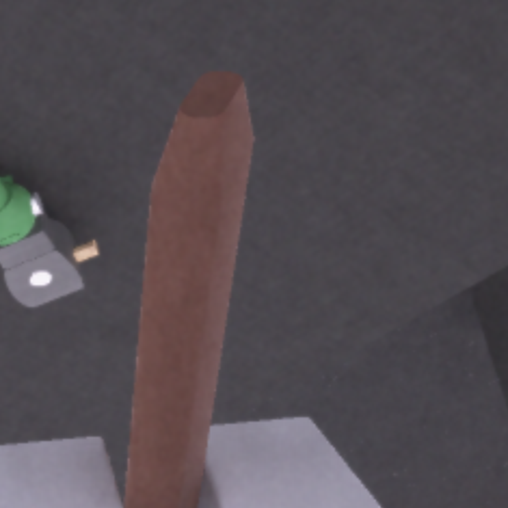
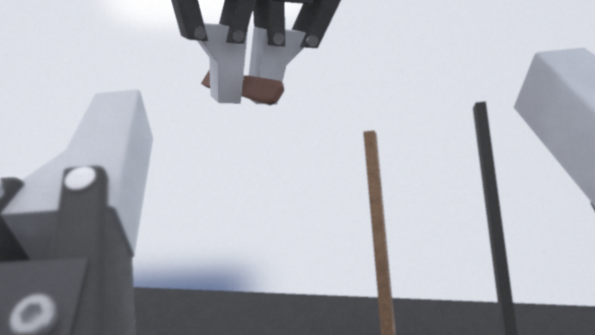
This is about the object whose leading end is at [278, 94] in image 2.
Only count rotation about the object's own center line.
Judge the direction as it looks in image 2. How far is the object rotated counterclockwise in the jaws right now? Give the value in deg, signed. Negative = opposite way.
-29

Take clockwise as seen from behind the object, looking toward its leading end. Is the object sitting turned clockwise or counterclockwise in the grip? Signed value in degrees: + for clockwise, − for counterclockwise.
-29

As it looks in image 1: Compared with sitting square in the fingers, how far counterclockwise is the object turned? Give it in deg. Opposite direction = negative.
-29

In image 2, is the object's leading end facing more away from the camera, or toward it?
Toward
